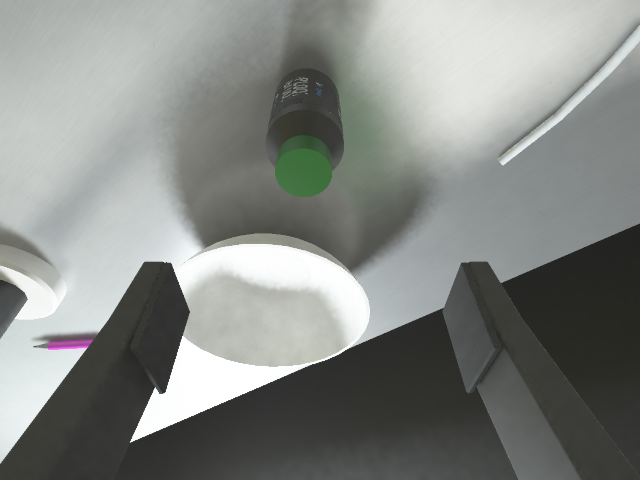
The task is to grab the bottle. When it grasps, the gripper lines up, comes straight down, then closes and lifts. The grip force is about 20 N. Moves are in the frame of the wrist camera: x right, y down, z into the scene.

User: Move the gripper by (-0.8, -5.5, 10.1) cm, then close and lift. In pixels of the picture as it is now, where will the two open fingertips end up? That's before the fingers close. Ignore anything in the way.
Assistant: (235, 161) and (369, 162)

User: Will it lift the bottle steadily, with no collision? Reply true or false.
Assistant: true
